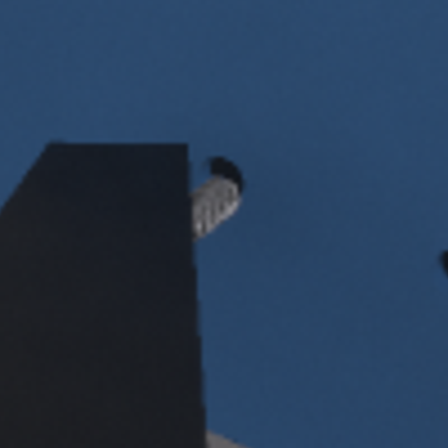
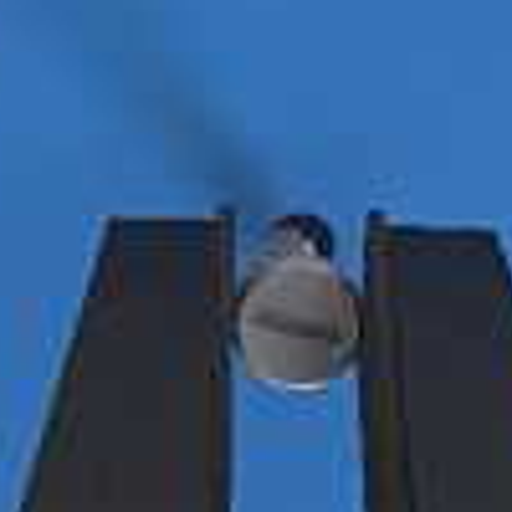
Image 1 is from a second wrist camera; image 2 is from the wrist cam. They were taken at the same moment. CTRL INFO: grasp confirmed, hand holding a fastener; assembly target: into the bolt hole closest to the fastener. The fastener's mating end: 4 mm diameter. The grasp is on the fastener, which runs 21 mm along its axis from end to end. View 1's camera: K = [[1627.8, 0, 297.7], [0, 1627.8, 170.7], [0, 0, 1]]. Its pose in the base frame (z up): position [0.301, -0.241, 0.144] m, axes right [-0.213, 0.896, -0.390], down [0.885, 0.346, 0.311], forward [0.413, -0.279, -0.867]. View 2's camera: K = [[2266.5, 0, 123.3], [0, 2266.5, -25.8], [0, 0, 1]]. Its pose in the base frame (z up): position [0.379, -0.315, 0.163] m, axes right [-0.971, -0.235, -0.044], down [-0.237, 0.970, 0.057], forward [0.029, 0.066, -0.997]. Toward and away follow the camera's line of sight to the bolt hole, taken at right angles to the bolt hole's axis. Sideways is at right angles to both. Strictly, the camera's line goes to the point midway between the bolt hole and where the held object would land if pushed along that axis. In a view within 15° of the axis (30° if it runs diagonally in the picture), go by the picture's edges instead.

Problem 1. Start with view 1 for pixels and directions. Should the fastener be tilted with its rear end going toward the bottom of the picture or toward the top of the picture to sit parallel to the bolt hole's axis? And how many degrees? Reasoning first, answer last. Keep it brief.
Tip at [221, 196]
10 mm back along its center line: [173, 231]
If it were straight, that would be at [173, 232]
The difference has a component of 0.7 px toward the top of the picture
At about 11.15 px/mm, that's 0.7 / 11.15 = 0.1 mm
Its rear end leans asin(0.1 / 10) = 1° that way, so its tip points toward the bottom of the picture
=> 1° down
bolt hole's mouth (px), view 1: [220, 180]
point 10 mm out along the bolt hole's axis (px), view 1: [173, 215]
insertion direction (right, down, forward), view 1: [0.39, -0.31, 0.87]
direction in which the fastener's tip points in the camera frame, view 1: [0.39, -0.30, 0.87]
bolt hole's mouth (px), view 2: [301, 247]
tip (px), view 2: [285, 259]
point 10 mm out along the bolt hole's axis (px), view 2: [307, 276]
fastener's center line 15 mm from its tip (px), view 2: [294, 305]
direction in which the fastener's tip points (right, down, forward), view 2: [0.04, -0.06, 1.00]
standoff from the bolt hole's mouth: 1.2 mm
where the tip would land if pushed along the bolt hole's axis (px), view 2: [285, 256]
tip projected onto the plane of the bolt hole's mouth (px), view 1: [227, 192]
